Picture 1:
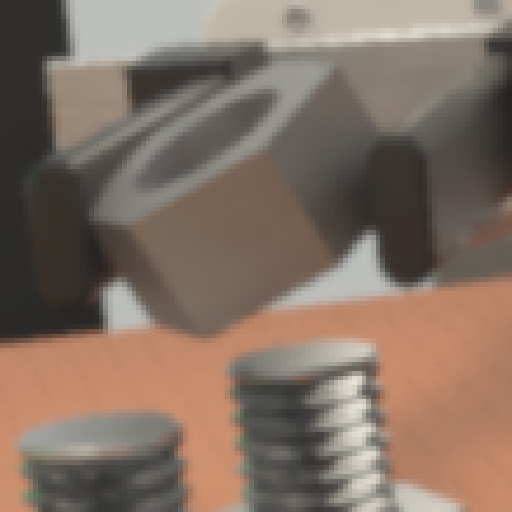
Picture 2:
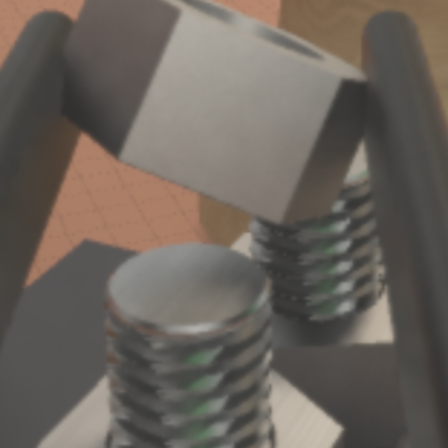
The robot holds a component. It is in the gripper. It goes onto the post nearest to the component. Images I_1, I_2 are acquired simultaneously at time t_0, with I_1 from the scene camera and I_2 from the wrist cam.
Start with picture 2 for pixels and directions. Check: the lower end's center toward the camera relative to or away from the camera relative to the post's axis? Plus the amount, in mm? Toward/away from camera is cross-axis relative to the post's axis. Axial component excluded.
5.2 mm away
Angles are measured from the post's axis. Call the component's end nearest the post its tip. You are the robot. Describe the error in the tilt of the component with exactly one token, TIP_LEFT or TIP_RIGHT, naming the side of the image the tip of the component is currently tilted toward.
TIP_LEFT
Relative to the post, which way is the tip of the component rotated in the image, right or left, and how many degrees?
Left, 24 degrees
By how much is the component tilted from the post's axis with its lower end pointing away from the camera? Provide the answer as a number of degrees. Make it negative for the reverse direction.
-13
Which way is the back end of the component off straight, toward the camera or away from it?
Away from the camera, by 13°.
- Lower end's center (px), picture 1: [281, 254]
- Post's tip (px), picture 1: [301, 356]
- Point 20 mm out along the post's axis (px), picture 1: [286, 222]
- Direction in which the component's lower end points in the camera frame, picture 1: [0.52, 0.77, 0.38]
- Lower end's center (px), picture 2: [188, 158]
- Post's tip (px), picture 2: [188, 282]
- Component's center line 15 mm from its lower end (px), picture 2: [230, 59]
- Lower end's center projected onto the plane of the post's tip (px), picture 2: [190, 262]
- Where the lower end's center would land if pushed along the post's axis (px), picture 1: [294, 363]
